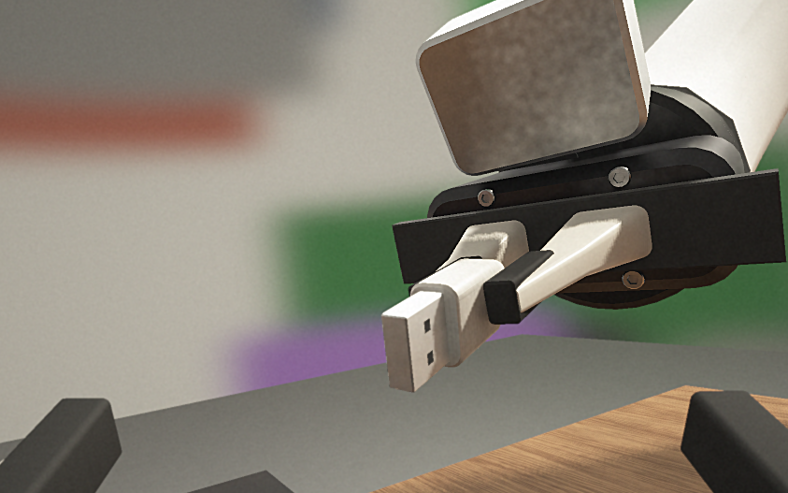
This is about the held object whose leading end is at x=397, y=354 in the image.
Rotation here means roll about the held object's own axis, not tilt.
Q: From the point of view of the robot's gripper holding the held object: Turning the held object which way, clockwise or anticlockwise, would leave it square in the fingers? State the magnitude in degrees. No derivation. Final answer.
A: 6.4° clockwise
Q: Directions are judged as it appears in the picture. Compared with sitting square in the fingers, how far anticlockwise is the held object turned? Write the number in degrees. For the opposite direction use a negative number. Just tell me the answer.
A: -6.4
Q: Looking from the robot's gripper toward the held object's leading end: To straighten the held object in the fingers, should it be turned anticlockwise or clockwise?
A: clockwise
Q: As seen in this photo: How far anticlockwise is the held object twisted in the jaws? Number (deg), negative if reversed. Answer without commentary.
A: -6.4
